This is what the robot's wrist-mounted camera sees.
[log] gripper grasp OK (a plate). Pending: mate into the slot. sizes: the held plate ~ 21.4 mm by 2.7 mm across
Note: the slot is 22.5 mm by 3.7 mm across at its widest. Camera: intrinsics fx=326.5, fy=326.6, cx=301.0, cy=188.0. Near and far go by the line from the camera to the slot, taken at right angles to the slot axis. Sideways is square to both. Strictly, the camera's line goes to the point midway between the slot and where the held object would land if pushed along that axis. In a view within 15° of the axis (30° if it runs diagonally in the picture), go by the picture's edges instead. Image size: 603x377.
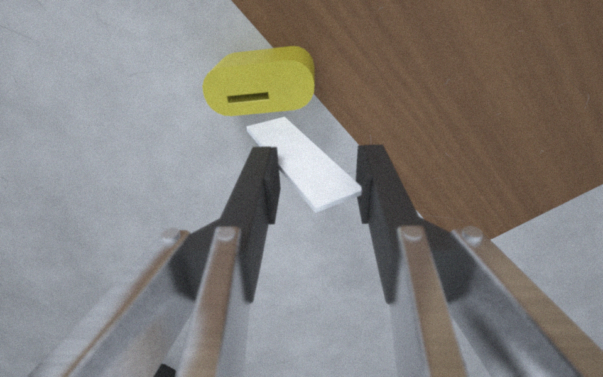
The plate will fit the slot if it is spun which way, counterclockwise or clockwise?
counterclockwise

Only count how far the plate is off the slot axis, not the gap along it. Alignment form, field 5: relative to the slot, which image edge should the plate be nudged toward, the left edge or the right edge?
Left edge

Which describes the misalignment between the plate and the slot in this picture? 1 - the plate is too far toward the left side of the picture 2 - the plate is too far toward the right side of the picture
2

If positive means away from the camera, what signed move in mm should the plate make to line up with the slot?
-4 mm

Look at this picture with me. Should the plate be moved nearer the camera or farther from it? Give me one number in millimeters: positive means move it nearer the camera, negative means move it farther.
+4 mm

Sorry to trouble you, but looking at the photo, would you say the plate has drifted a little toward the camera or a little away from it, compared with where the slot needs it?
away

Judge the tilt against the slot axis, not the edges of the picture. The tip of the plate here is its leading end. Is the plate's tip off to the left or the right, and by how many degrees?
The left, 29°

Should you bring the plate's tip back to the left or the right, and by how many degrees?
The right, 29°
